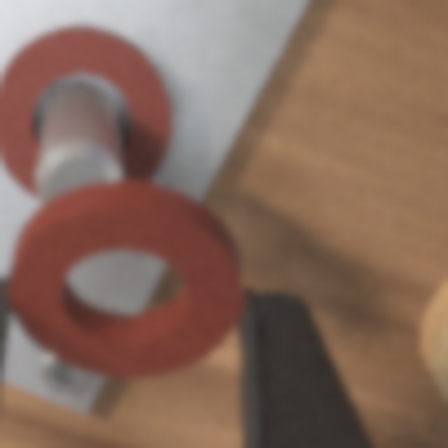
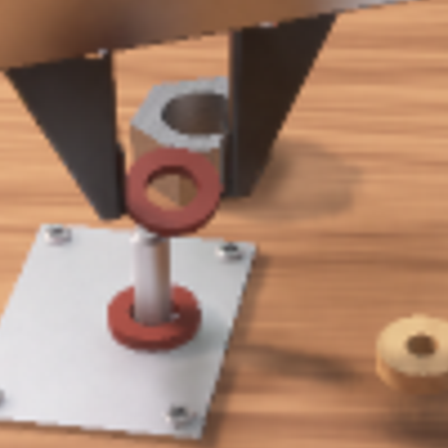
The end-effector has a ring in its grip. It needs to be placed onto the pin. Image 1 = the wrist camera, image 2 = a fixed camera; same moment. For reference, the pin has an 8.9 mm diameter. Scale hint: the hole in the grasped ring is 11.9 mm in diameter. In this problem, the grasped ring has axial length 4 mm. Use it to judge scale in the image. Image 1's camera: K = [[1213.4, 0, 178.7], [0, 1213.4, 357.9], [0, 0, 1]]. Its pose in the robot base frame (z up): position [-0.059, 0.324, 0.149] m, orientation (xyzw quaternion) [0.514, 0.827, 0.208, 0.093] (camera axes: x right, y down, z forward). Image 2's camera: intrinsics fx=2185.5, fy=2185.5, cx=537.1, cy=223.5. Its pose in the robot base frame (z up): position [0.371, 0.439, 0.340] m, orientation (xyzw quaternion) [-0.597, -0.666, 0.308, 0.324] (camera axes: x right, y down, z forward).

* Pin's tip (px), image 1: (78,187)
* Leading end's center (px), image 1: (127,268)
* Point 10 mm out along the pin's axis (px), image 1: (77,221)
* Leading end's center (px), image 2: (172,196)
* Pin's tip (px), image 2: (149,229)
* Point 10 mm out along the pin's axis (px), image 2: (147,194)
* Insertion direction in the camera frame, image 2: [-0.06, 0.80, 0.60]
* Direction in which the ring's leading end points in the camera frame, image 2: [-0.13, 0.53, 0.84]
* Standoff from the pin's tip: 11.4 mm
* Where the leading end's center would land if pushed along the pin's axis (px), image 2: (174,236)
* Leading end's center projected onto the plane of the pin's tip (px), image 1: (125,227)
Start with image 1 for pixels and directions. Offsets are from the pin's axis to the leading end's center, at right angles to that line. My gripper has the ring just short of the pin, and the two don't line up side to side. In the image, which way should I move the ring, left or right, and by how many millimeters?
Left, 4.7 mm
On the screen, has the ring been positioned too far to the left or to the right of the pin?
It has been positioned too far to the right.
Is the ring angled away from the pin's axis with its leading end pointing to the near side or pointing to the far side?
Near side
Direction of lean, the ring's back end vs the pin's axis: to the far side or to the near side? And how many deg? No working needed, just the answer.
Far side, 21 degrees
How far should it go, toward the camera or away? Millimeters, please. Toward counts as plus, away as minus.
+4.2 mm
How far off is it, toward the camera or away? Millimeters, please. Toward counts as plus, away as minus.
-4.2 mm
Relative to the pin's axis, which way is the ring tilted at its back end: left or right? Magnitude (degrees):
Left, 4 degrees
